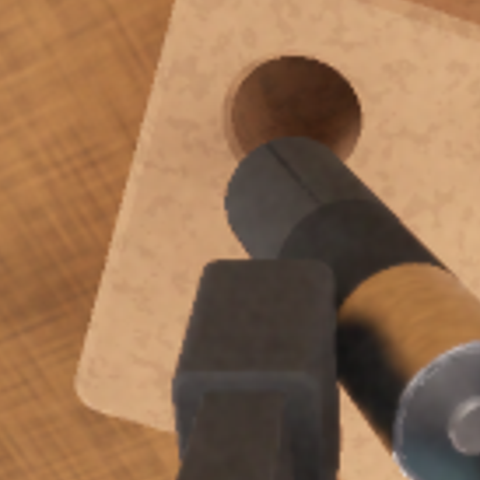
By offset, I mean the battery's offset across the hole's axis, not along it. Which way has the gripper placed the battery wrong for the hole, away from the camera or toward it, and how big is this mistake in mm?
Away from the camera, 4 mm.
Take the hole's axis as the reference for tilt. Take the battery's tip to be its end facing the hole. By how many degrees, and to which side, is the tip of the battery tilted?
22° to the left
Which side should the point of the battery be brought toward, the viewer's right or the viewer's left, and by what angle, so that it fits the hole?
The viewer's right, 22°
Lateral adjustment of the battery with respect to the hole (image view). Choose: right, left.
Left
